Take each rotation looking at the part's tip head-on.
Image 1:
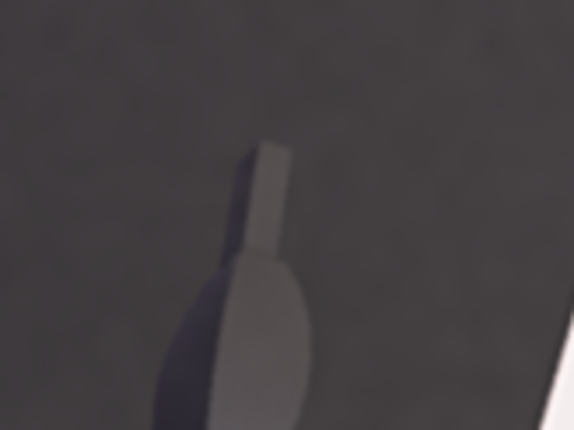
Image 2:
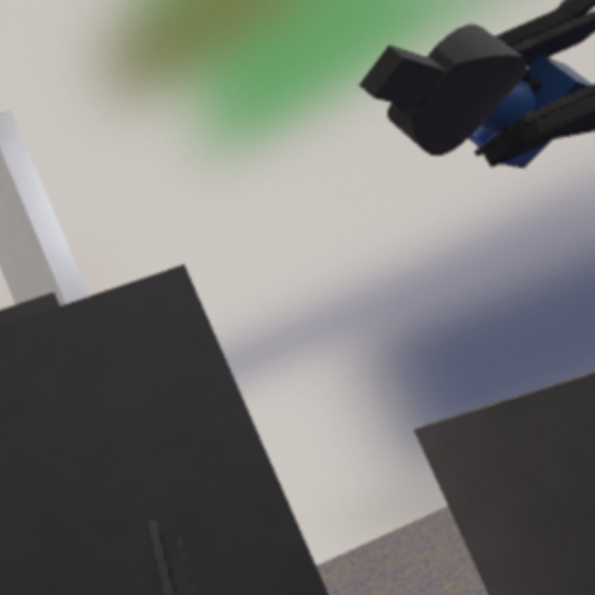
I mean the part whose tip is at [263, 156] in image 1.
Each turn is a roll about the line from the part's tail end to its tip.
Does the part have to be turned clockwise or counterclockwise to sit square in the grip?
Clockwise
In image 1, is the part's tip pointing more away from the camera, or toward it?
Away
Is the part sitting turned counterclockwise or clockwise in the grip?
Counterclockwise
